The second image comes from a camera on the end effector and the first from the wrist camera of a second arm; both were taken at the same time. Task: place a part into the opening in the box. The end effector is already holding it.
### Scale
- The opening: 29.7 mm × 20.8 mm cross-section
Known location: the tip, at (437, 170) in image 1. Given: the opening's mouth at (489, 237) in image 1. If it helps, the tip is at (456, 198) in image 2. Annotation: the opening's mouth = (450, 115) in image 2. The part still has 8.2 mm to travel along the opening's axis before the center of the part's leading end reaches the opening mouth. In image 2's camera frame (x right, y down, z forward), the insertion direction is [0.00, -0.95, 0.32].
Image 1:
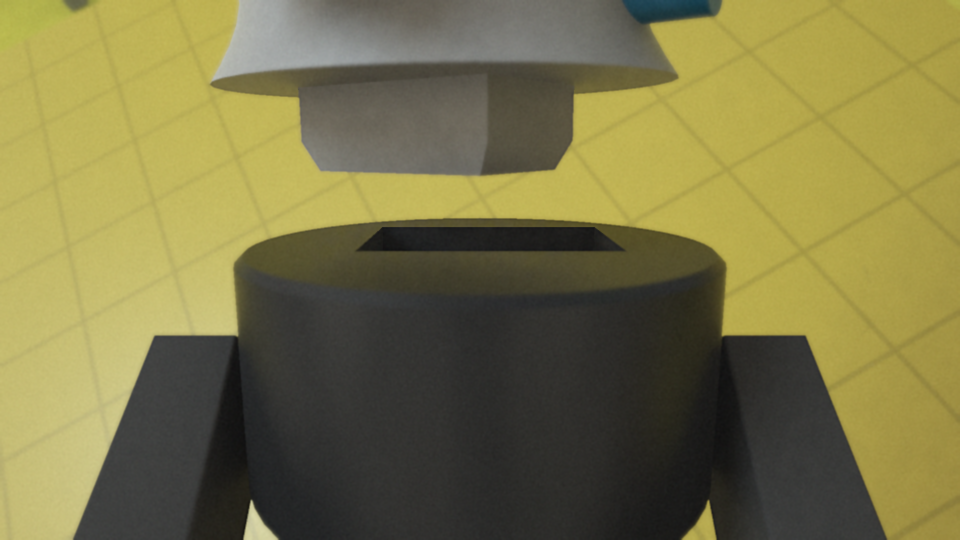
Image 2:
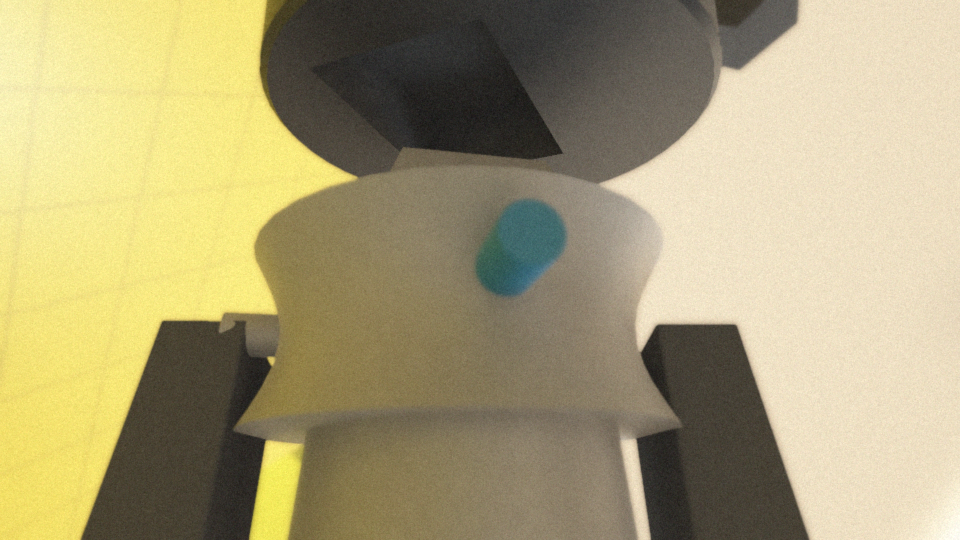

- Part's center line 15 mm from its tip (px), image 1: (435, 45)
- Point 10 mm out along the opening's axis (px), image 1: (489, 156)
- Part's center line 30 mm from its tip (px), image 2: (455, 434)
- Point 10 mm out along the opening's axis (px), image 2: (449, 188)
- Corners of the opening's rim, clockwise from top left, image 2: (309, 68), (482, 18), (563, 153), (429, 179)
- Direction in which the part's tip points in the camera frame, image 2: [-0.01, -0.95, 0.32]
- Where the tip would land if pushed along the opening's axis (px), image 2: (457, 143)
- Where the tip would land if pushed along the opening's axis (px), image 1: (438, 235)
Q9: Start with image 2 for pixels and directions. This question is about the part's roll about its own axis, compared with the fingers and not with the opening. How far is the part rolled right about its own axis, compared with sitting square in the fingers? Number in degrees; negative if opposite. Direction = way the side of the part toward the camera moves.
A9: 10
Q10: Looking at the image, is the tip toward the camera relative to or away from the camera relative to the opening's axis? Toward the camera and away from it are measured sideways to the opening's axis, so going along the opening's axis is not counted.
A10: Away
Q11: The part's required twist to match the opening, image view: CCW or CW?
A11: CCW
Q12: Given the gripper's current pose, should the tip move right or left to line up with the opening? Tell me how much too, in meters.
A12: Left, 0.001 m
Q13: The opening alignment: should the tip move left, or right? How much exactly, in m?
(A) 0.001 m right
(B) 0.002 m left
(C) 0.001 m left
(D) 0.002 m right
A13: C
